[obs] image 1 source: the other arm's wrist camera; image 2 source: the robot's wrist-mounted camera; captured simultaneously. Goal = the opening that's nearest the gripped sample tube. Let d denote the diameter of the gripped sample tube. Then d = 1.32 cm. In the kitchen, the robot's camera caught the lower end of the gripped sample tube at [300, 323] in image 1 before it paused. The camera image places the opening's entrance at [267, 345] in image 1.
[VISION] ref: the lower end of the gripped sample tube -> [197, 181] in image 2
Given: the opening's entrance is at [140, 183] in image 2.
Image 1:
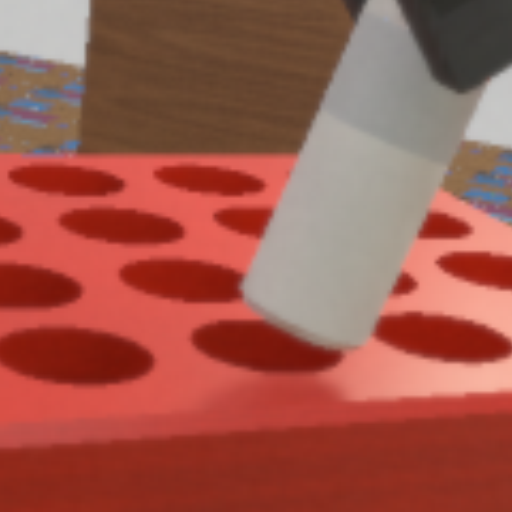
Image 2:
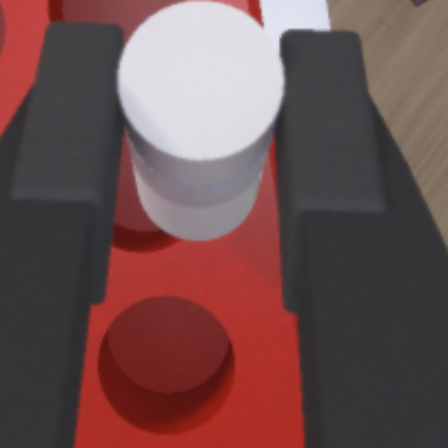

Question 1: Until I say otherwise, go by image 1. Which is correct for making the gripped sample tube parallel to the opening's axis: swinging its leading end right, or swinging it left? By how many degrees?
16 degrees right

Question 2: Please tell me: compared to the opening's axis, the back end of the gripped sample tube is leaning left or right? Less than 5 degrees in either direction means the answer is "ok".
right

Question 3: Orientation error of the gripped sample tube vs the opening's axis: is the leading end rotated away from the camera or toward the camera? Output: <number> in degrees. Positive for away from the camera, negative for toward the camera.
-6

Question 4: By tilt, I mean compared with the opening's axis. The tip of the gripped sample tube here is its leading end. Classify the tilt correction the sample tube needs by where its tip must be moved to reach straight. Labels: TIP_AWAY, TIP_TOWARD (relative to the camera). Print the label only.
TIP_AWAY

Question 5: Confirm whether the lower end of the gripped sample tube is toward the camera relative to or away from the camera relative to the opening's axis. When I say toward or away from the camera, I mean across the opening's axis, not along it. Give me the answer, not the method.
toward

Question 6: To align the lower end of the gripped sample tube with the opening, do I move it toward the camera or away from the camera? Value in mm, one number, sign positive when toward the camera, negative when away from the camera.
-5.7

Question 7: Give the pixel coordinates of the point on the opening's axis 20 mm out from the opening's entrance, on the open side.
[292, 150]

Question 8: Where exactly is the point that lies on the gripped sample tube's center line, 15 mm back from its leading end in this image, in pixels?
[365, 180]

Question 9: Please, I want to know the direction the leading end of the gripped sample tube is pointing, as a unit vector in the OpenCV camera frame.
[-0.40, 0.89, 0.22]

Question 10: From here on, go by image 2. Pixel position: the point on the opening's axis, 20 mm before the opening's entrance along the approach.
[133, 204]

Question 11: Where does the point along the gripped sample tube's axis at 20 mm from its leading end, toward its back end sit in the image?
[198, 137]

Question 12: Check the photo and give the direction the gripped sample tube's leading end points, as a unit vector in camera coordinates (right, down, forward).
[0.04, 0.32, 0.95]

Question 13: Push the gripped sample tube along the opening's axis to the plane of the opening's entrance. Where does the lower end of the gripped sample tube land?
[197, 177]

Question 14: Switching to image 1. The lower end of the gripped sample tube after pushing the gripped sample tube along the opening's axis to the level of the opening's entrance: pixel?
[294, 368]

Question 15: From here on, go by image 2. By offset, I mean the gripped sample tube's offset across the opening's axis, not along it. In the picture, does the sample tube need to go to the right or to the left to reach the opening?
It needs to go to the left.

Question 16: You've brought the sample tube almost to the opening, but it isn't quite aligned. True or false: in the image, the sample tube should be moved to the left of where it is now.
True
